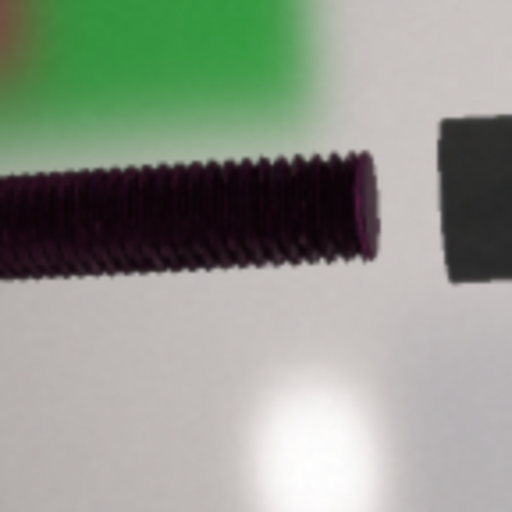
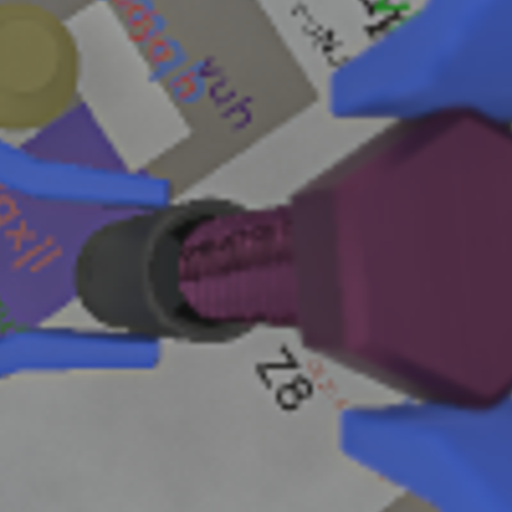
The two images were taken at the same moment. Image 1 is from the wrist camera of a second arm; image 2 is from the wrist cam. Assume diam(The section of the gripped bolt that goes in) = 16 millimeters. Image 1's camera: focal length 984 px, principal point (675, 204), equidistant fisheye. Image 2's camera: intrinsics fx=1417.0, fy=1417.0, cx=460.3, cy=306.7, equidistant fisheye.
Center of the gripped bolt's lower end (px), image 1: (372, 205)
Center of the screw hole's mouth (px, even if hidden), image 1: (445, 201)
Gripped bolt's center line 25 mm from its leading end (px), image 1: (202, 215)
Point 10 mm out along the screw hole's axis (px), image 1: (374, 205)
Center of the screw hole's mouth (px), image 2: (211, 271)
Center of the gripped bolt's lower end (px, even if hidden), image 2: (227, 270)
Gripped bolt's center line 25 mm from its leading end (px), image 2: (273, 267)
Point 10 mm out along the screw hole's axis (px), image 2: (227, 270)
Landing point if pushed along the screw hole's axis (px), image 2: (211, 271)
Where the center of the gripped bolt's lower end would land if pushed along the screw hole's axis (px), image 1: (445, 201)
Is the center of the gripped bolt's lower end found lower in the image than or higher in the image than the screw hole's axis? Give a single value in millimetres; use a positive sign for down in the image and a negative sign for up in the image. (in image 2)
0.0
